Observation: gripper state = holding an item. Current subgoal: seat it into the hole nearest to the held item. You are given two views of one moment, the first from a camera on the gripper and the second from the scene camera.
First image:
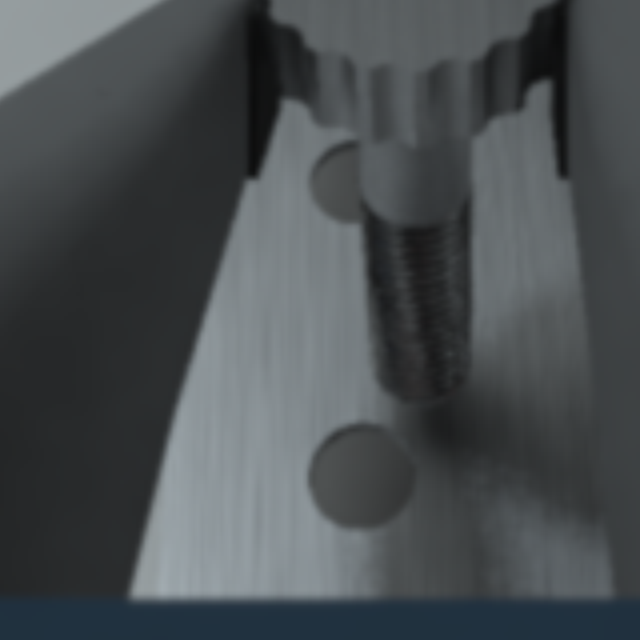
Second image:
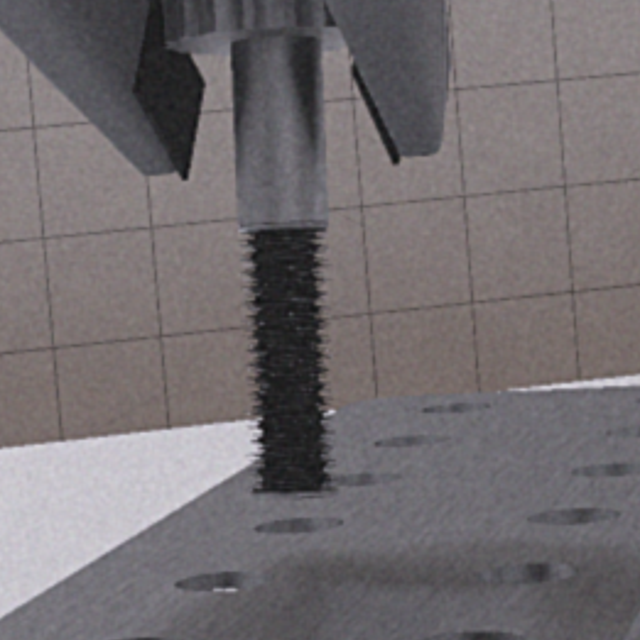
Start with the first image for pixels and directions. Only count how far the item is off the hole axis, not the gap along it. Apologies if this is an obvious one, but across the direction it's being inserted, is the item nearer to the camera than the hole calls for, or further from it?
further

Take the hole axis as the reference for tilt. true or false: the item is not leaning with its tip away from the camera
true

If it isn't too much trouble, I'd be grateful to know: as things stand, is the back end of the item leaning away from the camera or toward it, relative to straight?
Away

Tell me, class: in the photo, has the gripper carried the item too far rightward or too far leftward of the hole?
It has carried it too far rightward.
